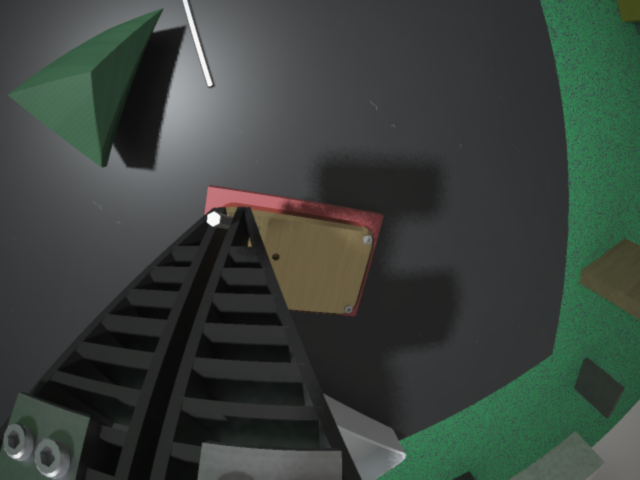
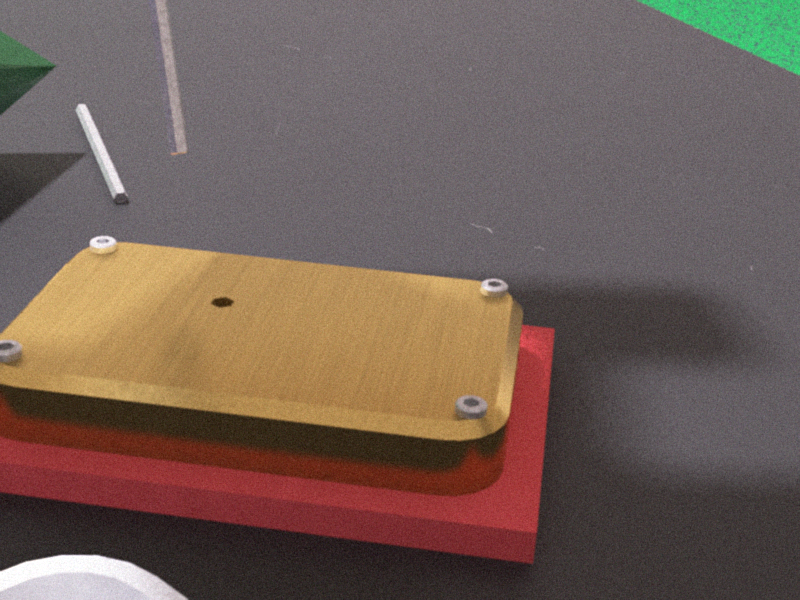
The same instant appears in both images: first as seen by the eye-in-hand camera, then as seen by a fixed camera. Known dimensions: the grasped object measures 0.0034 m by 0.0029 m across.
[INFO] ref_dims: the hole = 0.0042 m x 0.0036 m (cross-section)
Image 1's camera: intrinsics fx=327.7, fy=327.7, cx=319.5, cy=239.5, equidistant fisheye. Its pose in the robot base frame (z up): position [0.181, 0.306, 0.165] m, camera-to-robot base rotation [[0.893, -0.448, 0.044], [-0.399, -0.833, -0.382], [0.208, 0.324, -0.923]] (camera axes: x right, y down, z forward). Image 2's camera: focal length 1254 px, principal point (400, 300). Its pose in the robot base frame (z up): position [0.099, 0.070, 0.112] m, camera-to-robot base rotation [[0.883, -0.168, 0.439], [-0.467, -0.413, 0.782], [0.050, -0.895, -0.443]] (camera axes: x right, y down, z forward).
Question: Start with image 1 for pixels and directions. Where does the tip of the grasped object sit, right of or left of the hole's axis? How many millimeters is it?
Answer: left, 6.1 mm
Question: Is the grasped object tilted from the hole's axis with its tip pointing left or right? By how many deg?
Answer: right, 6°
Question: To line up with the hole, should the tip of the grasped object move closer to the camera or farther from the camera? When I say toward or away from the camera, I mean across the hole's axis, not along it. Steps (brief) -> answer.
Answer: Image 1: tip at (257, 228), hole at (275, 257)
Image 2: tip at (179, 153), hole at (222, 302)
Let g be the gap along the axis, d the offset away from image 1's camera, and s the offset to the right in image 1
s ≈ -6.1 mm
In image 1 it looks -13.1 mm out along the axis: 0.38 g + 0.92 d + 0.05 s = -13.1
In image 2 it looks 26.1 mm out along the axis: 0.89 g - 0.45 d + 0.02 s = 26.1
Solving: g = 18.6 mm, d = -21.6 mm
Answer: farther
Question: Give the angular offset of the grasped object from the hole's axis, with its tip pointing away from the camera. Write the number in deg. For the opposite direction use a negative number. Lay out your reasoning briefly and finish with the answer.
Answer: Tip at (257, 228)
50 mm back along its center line: (230, 222)
If it were straight, that would be at (262, 282)
The difference has a component of 60.3 px closer to the camera
At about 3.54 px/mm, that's 60.3 / 3.54 = 17.0 mm
Its rear end leans asin(17.0 / 50) = 20° that way, so its tip points farther from the camera
Answer: 20
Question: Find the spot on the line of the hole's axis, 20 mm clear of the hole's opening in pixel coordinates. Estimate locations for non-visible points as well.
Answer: (279, 274)
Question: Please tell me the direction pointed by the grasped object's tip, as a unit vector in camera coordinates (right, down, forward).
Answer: [-0.05, 0.00, 1.00]
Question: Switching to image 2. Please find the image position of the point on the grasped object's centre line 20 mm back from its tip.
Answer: (163, 37)
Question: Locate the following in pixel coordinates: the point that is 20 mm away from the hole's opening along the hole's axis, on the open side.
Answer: (220, 190)
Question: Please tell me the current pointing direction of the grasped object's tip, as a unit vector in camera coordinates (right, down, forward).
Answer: [0.12, 0.98, 0.13]
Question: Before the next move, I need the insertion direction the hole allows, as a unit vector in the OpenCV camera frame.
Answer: [-0.05, 0.89, 0.44]
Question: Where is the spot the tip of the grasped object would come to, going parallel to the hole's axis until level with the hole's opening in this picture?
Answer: (182, 250)
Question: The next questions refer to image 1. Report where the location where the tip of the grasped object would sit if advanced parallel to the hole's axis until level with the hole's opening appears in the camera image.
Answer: (256, 216)
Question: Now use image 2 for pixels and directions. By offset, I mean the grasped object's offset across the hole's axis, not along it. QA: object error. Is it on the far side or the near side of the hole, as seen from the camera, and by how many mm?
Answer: Far side, 21.4 mm
